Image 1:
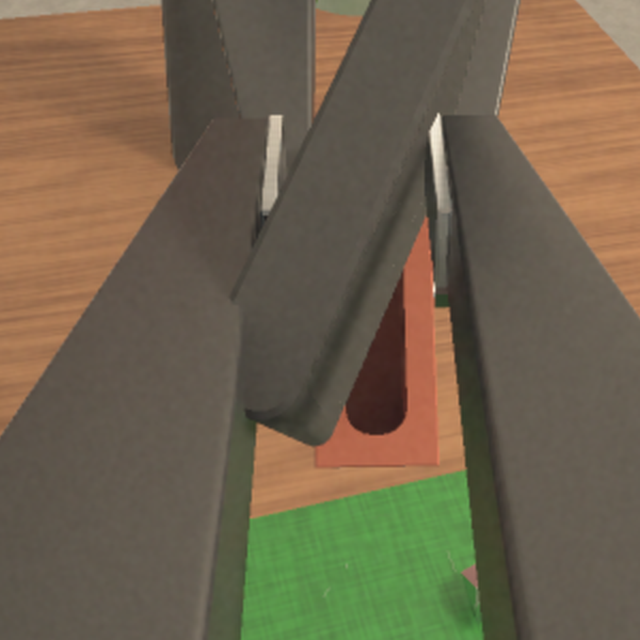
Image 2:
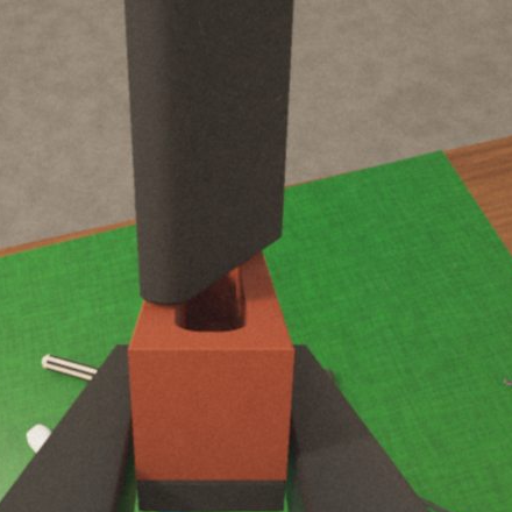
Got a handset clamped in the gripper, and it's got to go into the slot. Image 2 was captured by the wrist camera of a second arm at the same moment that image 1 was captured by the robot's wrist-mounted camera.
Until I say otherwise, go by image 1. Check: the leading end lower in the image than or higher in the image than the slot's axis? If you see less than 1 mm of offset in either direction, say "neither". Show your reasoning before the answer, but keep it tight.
Leading end at [362, 307], slot at [374, 281]
Gap along the axis ≈ 1.0 mm
Pushed straight in, it lands at [362, 307]
Its miss has a component of 26.8 px toward the bottom of the picture
Scale that way ≈ 4.5 px/mm
Offset = 26.8 / 4.5 = 6.0 mm
Answer: lower

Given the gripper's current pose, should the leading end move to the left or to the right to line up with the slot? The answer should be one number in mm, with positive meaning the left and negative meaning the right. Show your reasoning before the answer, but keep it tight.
Leading end at [362, 307], slot at [374, 281]
Gap along the axis ≈ 1.0 mm
Pushed straight in, it lands at [362, 307]
Its miss has a component of 11.8 px to the left
Scale that way ≈ 4.5 px/mm
Offset = 11.8 / 4.5 = 2.6 mm
Answer: -2.6

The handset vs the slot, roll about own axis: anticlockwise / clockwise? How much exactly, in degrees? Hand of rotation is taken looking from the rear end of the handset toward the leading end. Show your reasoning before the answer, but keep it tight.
Across its leading end, its midline runs from [344, 299] to [380, 315]
Matched to the slot, that would run from [342, 307] to [381, 306]
So it's rolled about 24° clockwise
Answer: 24 degrees clockwise

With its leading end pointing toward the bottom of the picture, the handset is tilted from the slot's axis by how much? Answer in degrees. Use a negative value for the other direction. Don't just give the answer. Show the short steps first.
Leading end at [362, 307]
50 mm back along its center line: [362, 265]
If it were straight, that would be at [362, 265]
The difference has a component of 0.0 px toward the top of the picture
At about 5.66 px/mm, that's 0.0 / 5.66 = 0.0 mm
Its rear end leans asin(0.0 / 50) = 0° that way
Answer: 0

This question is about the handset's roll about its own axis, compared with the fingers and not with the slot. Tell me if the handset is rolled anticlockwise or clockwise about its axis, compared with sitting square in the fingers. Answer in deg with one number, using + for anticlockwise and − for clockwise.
-24
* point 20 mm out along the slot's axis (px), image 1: [375, 264]
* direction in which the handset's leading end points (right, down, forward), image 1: [-0.01, 0.31, 0.95]
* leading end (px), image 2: [223, 263]
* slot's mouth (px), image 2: [211, 274]
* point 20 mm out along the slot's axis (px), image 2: [211, 181]
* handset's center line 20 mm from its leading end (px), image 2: [223, 172]
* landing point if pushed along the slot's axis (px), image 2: [222, 267]

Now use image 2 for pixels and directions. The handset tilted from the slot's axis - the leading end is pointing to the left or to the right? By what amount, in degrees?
0 degrees
